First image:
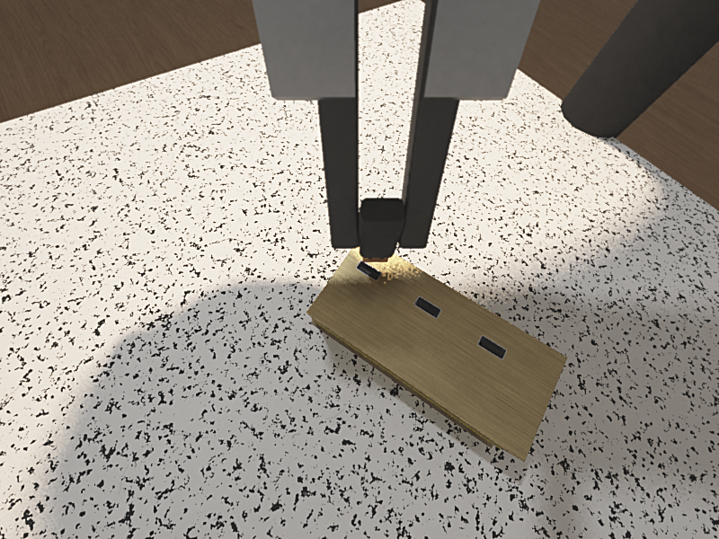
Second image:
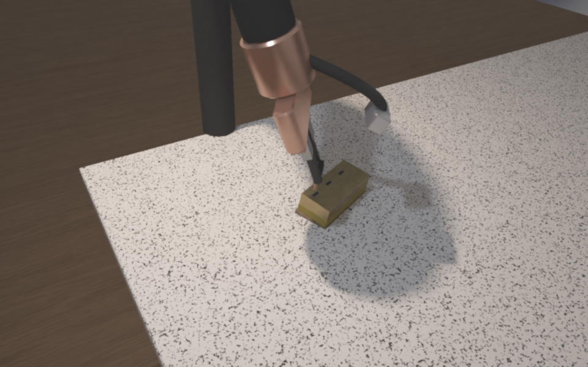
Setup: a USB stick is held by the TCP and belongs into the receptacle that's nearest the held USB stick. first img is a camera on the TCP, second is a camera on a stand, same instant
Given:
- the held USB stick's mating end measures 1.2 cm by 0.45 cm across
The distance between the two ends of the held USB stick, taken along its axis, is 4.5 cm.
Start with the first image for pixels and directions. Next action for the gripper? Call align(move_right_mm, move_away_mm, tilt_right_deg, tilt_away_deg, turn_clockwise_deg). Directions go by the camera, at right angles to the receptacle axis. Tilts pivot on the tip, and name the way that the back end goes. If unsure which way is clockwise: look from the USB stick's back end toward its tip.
align(-2.3, -3.0, 0, 0, 33)
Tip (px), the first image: (375, 258)
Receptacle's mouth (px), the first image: (368, 270)
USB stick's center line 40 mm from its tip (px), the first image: (381, 217)
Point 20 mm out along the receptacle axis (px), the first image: (370, 256)
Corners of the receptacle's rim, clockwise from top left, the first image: (361, 260), (381, 273), (376, 280), (356, 267)
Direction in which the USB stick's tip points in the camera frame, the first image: [0.00, 0.31, 0.95]
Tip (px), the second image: (315, 187)
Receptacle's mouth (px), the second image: (315, 194)
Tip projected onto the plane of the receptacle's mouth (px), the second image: (313, 192)
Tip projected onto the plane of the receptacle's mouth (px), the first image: (374, 265)

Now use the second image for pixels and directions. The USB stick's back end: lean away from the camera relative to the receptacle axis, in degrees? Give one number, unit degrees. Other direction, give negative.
0.0

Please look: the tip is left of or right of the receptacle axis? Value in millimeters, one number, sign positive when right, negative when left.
-3
